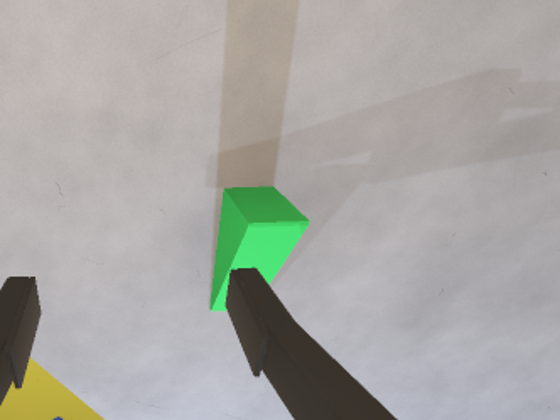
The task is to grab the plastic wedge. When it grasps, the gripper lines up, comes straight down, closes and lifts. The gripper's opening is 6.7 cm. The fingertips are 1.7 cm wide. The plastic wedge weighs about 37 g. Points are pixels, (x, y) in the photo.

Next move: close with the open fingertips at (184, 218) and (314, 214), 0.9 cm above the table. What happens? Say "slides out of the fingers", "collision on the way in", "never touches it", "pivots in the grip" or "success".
success
